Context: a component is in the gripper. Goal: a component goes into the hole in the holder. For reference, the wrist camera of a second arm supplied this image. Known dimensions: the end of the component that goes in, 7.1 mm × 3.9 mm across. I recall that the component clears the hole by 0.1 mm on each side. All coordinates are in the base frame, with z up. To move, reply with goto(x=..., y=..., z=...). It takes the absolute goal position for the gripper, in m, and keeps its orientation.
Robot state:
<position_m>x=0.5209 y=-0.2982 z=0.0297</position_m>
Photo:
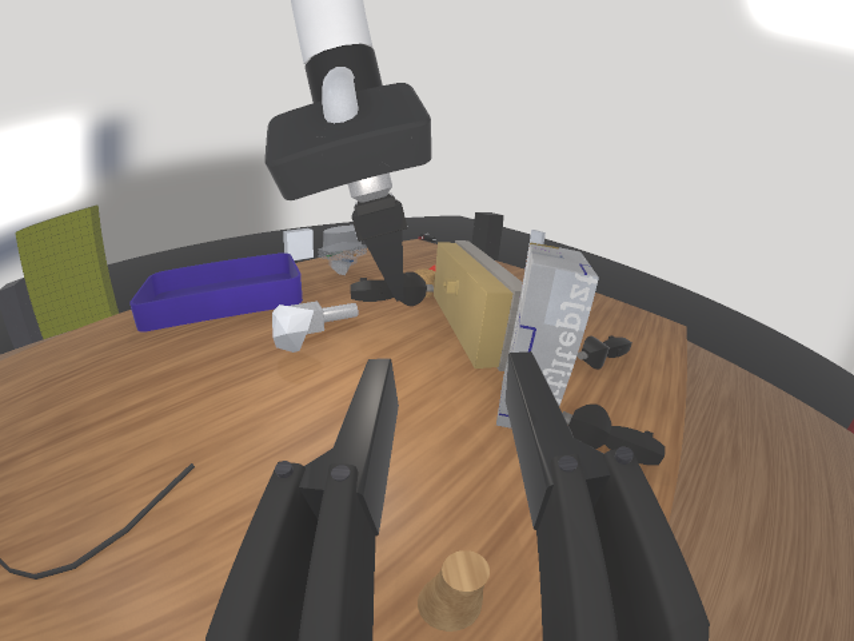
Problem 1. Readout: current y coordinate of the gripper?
-0.2982
